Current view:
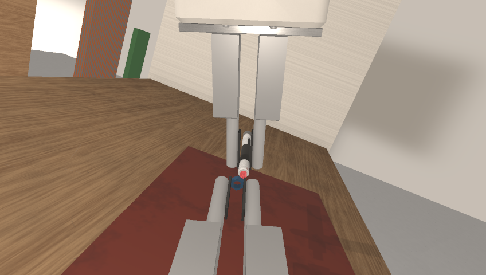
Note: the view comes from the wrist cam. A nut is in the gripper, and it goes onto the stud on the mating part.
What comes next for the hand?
Move the nut 4 mm right and 4 mm away from the camera. Then slide it straight on.
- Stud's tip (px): (242,180)
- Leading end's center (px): (237,181)
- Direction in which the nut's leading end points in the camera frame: [0.03, -0.41, 0.91]
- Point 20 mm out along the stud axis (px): (241,195)
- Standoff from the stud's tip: 8 mm
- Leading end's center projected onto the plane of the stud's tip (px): (238,175)
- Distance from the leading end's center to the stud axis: 6 mm
